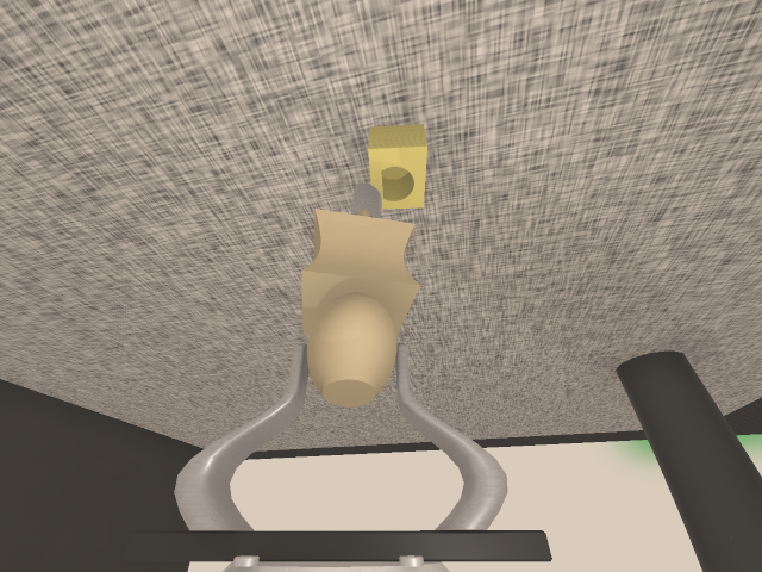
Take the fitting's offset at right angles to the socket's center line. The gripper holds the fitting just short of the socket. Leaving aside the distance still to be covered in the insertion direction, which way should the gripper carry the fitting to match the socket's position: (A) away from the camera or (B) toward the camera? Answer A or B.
B
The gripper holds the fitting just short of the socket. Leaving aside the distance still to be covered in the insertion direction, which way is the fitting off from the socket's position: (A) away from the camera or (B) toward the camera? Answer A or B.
A
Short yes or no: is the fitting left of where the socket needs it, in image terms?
Yes
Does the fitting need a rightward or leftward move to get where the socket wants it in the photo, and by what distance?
Rightward, 16.6 mm
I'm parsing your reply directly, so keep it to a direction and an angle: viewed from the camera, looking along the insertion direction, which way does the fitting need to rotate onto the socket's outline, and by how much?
counterclockwise 13°
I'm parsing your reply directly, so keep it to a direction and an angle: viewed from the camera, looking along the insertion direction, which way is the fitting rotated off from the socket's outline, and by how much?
clockwise 13°
